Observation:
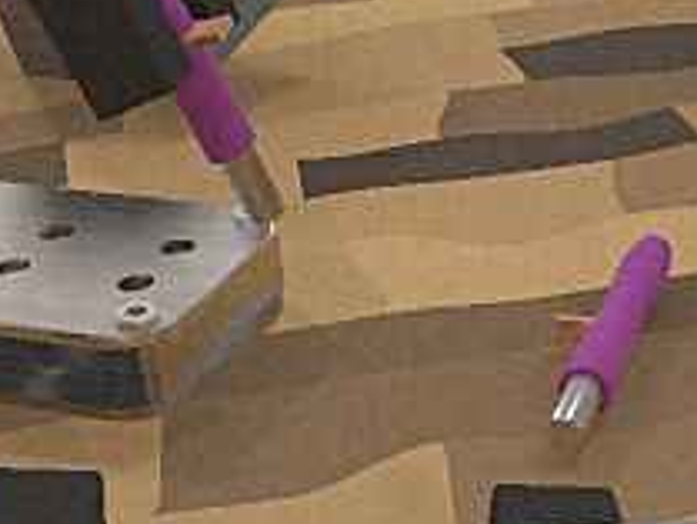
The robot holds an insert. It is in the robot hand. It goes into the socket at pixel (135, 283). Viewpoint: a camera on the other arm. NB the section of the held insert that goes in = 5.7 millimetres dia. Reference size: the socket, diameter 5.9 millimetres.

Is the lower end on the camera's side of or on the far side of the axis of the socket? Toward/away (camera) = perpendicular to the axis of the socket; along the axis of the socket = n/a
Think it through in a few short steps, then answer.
Lower end at (268, 213), socket at (135, 283)
Gap along the axis ≈ 12.2 mm
Pushed straight in, it lands at (277, 289)
Its miss has a component of 26.4 px towards the camera
Scale that way ≈ 2.83 px/mm
Offset = 26.4 / 2.83 = 9.3 mm
=> camera's side

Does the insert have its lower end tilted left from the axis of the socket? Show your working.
Lower end at (268, 213)
20 mm back along its center line: (206, 100)
If it were straight, that would be at (251, 79)
The difference has a component of 48.1 px left
At about 7.2 px/mm, that's 48.1 / 7.2 = 6.7 mm
Its rear end leans asin(6.7 / 20) = 20° that way, so its lower end points right
=> no

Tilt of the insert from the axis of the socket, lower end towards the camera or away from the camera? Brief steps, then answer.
If it were straight, the insert would be seen about 67° from end-on
It's seen about 60° from end-on
Its rear end leans 67 - 60 = 7° towards the camera, so its lower end points away from the camera
=> away

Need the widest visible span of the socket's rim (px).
38

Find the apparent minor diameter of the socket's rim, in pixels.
16

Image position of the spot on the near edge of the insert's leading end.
(271, 223)

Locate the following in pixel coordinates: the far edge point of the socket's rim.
(134, 275)

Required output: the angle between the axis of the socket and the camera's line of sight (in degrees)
65
